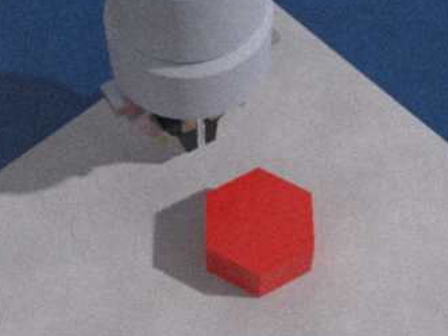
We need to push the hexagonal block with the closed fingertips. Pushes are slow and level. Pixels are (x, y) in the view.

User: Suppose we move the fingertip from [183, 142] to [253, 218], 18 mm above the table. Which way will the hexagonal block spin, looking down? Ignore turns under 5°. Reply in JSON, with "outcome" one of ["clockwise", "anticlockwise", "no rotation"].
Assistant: {"outcome": "no rotation"}
